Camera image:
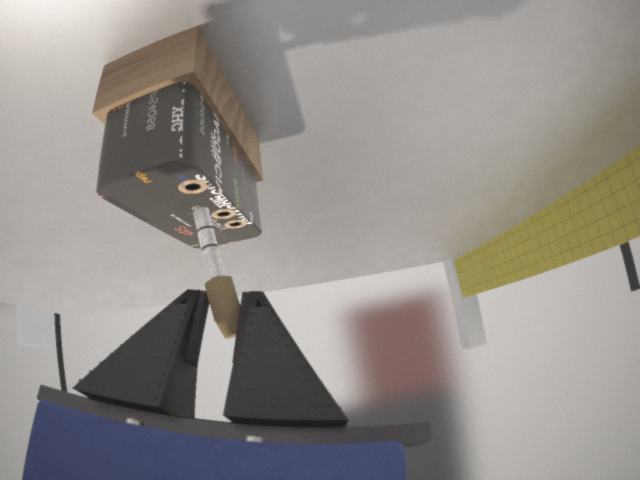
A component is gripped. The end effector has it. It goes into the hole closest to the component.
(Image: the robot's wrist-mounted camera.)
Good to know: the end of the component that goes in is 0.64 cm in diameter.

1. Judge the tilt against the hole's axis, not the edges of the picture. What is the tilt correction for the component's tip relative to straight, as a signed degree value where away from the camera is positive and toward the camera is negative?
-7°
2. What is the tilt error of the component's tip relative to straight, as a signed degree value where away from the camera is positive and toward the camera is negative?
+7°
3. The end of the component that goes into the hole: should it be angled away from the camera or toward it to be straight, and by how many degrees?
Toward the camera, 7°
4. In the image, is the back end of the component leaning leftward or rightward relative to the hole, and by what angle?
Rightward, 8°
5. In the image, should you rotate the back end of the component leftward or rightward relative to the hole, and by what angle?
Leftward, 8°
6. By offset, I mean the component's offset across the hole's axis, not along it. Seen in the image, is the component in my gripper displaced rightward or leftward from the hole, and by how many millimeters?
Rightward, 3 mm
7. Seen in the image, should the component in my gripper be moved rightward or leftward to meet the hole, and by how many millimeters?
Leftward, 3 mm
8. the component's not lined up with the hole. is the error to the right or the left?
to the right
